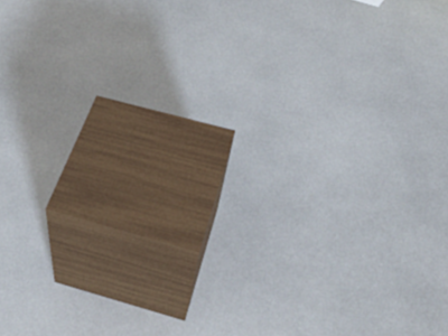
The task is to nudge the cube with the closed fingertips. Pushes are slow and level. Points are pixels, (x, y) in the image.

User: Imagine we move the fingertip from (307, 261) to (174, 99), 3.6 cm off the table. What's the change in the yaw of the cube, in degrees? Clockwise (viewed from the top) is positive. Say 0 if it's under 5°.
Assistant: -38
